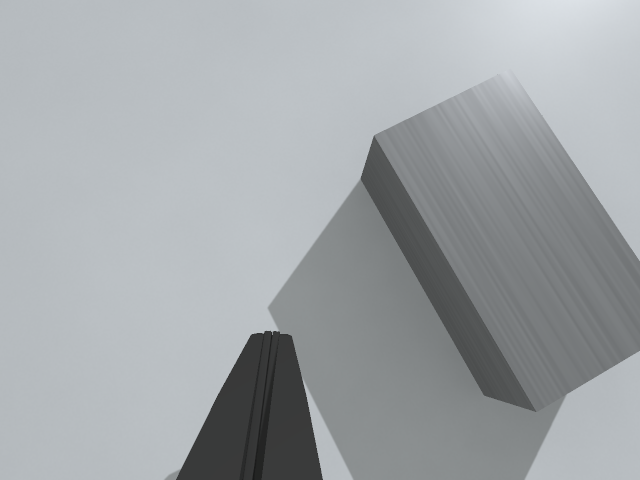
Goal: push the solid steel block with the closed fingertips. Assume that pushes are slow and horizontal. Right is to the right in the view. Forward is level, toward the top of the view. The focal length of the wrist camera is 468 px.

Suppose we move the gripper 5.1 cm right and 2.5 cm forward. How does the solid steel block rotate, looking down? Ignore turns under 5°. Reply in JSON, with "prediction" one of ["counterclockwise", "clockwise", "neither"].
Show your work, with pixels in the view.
The push goes from [272, 347] to [477, 247].
In the view, it goes mostly right.
The center of mass is at [496, 240]. Projected to the push's height, it's at [510, 233].
The push's line passes through the center of mass.
Pushing right, through the center of mass, slides it with almost no turn.
Answer: {"prediction": "neither"}

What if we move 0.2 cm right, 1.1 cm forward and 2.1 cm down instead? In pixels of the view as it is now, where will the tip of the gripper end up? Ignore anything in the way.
[285, 308]

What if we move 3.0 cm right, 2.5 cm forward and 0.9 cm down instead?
[388, 251]

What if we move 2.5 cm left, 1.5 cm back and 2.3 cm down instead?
[188, 402]
